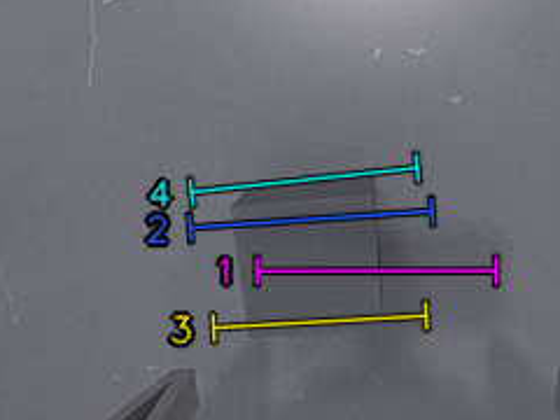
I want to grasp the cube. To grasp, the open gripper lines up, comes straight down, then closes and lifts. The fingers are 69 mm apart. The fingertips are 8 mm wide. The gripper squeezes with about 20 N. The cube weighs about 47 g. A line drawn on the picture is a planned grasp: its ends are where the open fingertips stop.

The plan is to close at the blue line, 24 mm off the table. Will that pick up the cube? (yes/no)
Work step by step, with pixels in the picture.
Open fingertips: (190, 227) and (431, 211)
Way in: clear.
The fingers overlap it by 13 mm from their tips.
Width at the pads: 37 mm
Once gripped, the pads press on it head-on.
Weight: about 47 g
Center of mass: (314, 249), 11 mm horizontally from the middle of where it's gripped
The pads can hold that.
Answer: yes
